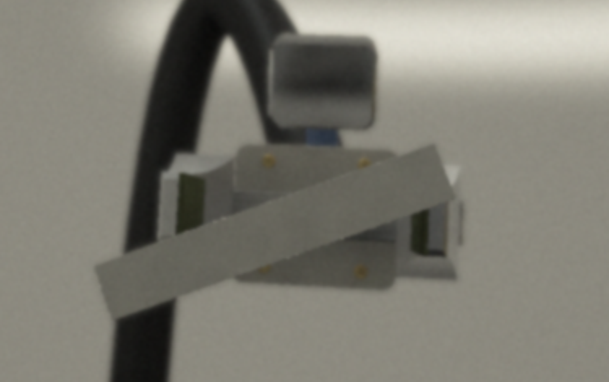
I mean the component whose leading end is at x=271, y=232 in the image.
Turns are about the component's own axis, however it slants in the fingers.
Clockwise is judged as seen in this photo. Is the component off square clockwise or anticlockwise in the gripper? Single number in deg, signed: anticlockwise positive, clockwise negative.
22
